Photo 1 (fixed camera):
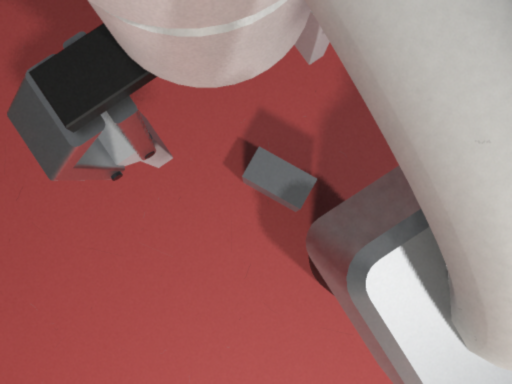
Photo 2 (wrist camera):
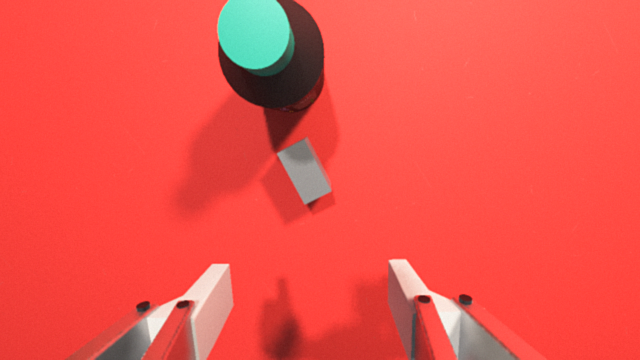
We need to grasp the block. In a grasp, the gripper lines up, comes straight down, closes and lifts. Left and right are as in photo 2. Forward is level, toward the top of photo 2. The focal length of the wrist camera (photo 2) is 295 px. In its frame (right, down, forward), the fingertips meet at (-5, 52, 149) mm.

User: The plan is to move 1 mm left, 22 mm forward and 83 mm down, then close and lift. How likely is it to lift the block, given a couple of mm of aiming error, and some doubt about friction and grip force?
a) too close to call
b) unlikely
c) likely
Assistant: a

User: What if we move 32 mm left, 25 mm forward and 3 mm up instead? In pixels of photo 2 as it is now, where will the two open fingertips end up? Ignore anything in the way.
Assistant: (160, 239) and (324, 235)
